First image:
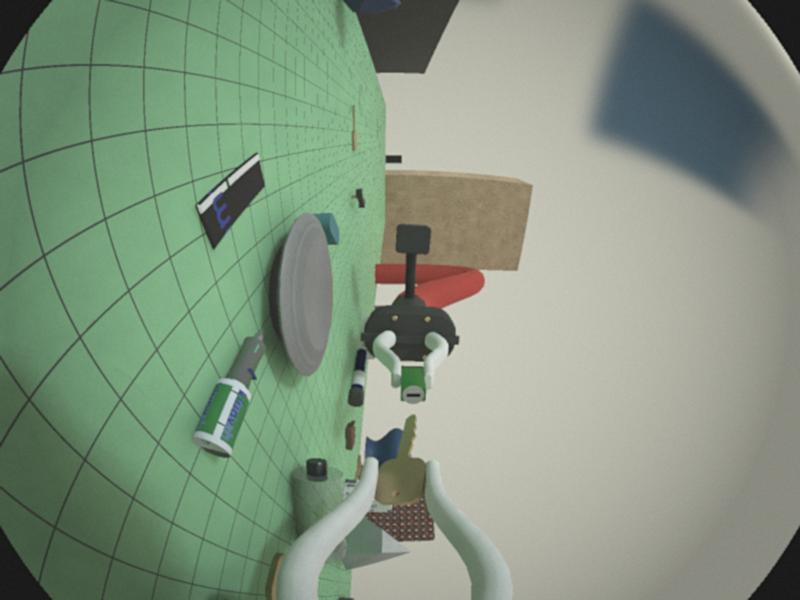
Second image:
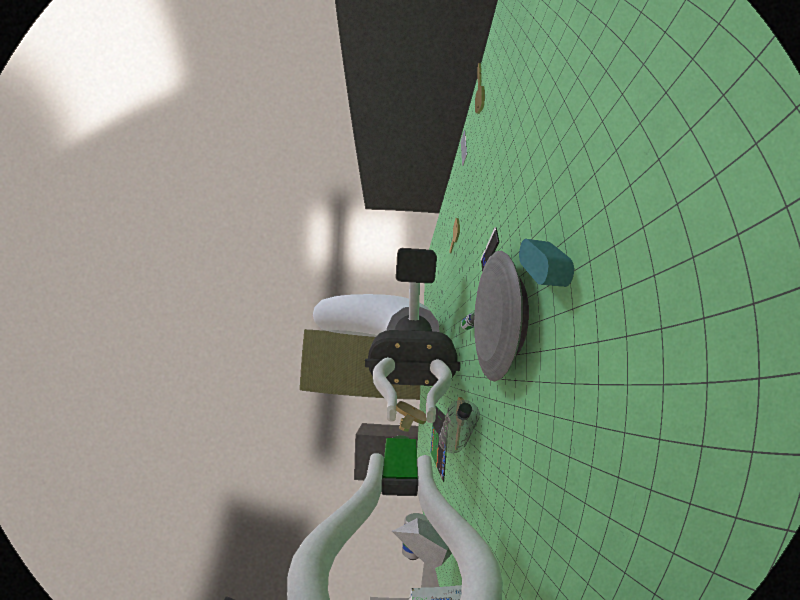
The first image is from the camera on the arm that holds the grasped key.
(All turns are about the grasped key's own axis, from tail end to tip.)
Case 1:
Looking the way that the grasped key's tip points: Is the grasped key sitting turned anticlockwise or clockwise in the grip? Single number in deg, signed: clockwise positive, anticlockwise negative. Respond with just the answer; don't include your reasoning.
-26
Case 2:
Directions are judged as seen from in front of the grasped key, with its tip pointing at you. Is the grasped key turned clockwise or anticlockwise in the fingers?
Clockwise
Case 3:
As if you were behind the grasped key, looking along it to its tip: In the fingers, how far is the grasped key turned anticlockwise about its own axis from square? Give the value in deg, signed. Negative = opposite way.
+26
